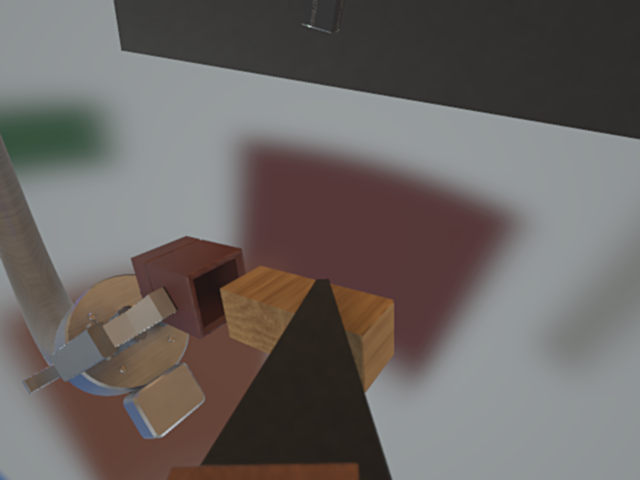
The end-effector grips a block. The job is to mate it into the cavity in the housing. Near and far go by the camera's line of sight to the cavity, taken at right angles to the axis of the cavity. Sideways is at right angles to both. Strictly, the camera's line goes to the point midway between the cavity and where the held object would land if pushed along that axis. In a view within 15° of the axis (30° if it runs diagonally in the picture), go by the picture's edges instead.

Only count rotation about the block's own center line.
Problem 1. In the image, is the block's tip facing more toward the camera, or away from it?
Away
